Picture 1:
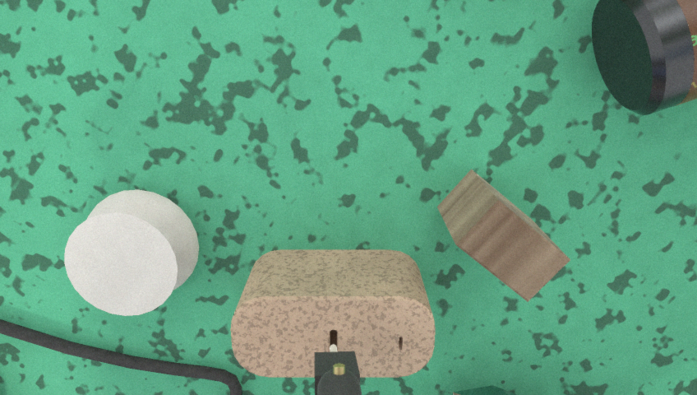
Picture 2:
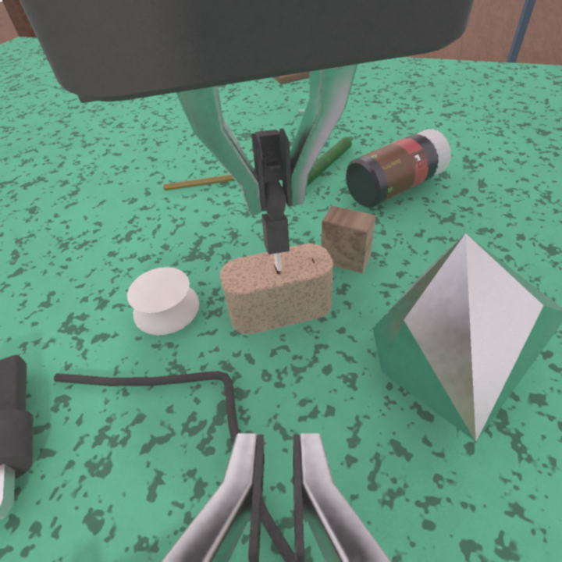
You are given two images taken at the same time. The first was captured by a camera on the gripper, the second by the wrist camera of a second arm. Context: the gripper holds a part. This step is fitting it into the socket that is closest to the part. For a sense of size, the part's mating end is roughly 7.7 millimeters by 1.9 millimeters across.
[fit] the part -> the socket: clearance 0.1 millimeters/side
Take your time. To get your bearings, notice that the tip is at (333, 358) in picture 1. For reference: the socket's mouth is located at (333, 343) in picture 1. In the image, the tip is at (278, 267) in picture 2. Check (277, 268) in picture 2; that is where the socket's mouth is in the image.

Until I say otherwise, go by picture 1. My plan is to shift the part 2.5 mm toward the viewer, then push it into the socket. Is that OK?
No. Tilt the part's back end 3° to the left and 15° away from the viewer, pivoting on its tip. Then make that move, and push it straight in.
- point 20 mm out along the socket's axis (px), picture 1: (331, 391)
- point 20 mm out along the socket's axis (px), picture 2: (274, 236)
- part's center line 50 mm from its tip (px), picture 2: (270, 161)
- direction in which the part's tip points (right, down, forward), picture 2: [0.06, 0.86, 0.51]
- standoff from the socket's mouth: 3.1 mm
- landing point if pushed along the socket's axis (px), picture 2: (278, 271)
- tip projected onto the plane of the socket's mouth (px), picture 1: (333, 351)
